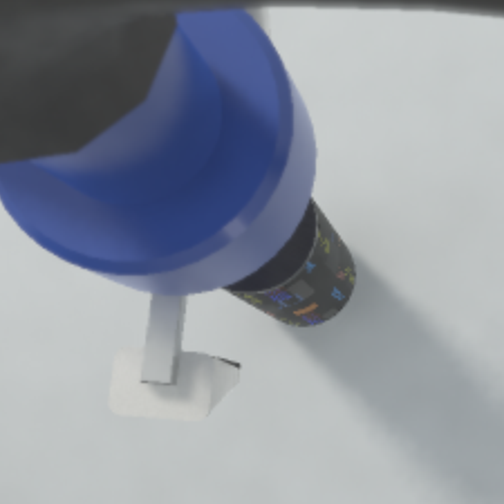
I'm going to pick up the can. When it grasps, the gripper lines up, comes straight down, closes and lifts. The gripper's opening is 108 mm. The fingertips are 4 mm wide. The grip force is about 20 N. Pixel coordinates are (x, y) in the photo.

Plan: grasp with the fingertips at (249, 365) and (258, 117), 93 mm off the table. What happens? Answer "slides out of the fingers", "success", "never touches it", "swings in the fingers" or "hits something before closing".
success
